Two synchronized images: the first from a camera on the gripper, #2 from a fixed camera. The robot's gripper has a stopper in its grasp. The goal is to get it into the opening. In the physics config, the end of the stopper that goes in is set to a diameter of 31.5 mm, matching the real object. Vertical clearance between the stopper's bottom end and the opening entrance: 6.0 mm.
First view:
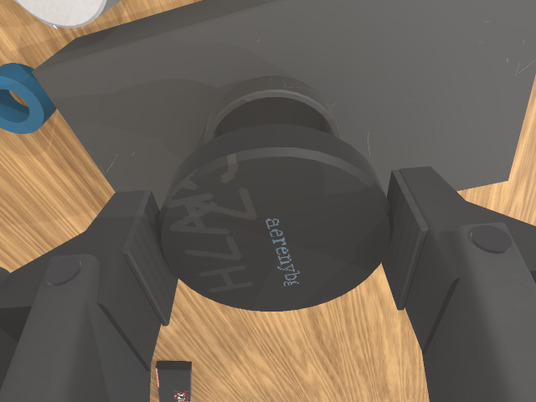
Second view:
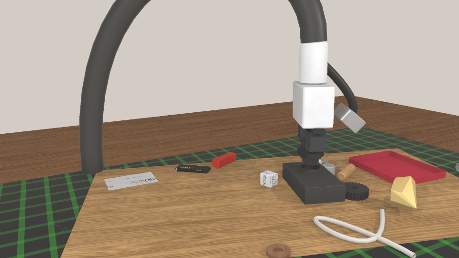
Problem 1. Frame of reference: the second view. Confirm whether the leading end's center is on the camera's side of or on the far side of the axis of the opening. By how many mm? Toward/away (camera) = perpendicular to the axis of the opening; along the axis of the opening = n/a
0.5 mm to the far side
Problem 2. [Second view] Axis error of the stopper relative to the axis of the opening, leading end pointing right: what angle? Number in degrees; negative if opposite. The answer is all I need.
1
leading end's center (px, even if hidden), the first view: [271, 174]
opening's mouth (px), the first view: [273, 157]
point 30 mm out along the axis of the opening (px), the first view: [281, 246]
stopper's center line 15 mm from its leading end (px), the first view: [274, 217]
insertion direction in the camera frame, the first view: [-0.04, -0.65, 0.76]
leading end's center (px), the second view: [310, 163]
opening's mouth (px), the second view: [310, 166]
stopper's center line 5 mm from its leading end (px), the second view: [310, 160]
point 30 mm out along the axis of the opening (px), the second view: [311, 149]
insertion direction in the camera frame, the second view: [0.01, 0.97, 0.25]
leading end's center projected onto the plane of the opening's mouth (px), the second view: [309, 166]
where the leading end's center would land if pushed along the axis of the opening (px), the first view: [270, 160]
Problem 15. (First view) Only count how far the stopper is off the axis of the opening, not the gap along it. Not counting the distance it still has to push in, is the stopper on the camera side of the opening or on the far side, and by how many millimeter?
On the far side, 0.8 mm.
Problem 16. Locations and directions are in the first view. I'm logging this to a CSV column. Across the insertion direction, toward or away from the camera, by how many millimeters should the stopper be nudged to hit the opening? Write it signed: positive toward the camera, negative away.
0.8
